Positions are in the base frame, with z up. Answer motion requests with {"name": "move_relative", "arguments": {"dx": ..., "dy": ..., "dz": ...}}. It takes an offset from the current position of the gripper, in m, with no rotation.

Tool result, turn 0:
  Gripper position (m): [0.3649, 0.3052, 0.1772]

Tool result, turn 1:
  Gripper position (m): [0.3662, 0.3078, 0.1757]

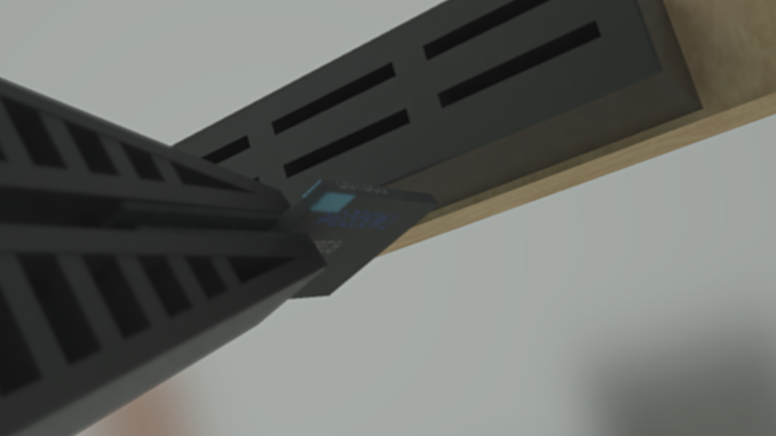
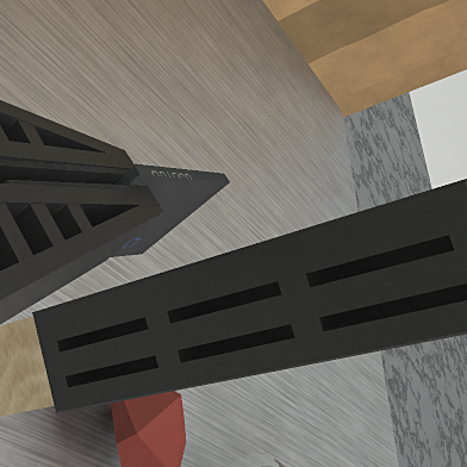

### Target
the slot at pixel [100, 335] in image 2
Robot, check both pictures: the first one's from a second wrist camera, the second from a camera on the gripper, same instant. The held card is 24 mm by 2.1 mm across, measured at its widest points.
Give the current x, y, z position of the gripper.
[0.3662, 0.3078, 0.1757]

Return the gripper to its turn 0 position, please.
{"name": "move_relative", "arguments": {"dx": -0.0013, "dy": -0.0026, "dz": 0.0015}}
